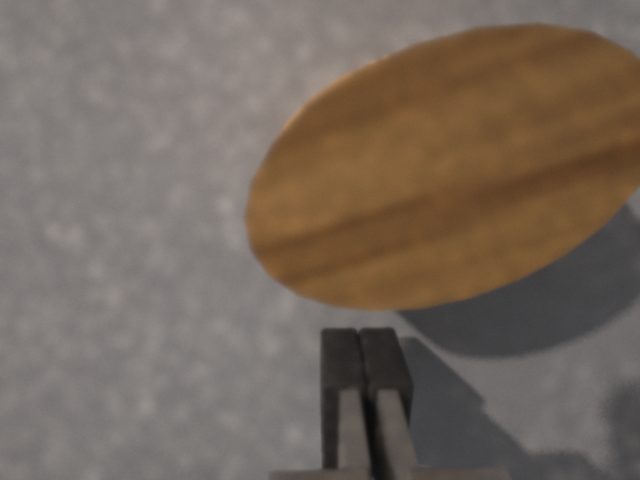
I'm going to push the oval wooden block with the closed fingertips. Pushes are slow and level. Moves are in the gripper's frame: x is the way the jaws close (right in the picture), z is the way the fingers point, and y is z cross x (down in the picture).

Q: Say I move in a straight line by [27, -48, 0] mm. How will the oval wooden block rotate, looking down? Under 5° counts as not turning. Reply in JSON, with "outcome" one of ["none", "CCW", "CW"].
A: {"outcome": "CCW"}
